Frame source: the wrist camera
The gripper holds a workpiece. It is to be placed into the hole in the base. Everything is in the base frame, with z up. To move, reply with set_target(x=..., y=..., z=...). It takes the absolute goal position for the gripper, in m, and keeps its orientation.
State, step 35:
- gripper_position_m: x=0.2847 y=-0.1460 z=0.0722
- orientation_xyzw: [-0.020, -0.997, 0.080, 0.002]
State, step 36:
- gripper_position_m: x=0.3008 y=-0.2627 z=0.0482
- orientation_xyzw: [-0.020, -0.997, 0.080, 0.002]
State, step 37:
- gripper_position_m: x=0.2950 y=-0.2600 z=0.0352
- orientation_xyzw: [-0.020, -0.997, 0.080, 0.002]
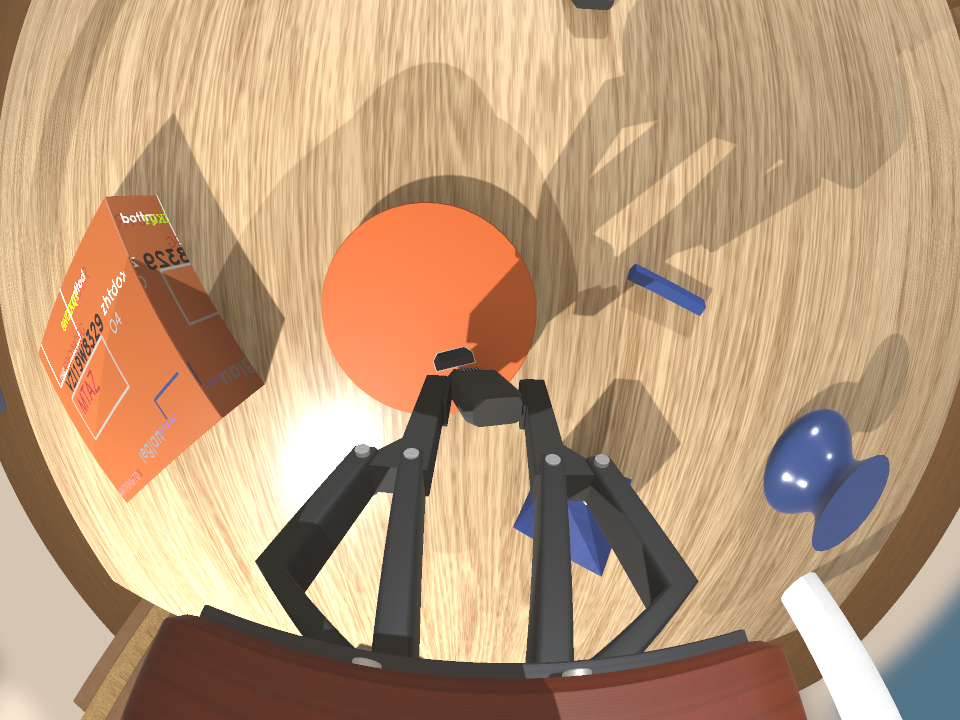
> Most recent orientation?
[-0.020, -0.997, 0.080, 0.002]
